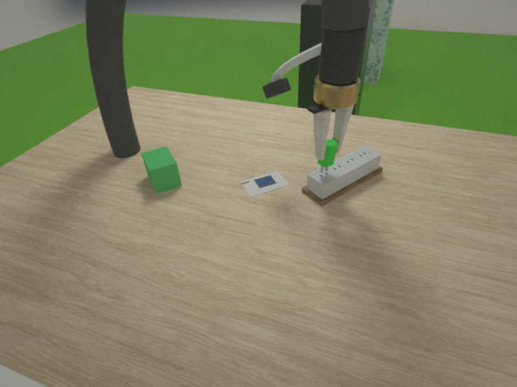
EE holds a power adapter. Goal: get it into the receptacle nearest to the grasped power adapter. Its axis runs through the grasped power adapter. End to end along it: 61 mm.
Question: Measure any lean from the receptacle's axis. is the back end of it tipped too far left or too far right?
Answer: right
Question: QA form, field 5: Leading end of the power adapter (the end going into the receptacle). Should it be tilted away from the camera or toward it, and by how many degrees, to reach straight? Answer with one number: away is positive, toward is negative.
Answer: 6°
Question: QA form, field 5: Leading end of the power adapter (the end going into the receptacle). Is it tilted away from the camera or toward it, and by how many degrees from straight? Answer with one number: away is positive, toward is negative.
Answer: -6°
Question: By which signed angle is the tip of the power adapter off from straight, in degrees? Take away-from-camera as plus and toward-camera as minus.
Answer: -6°
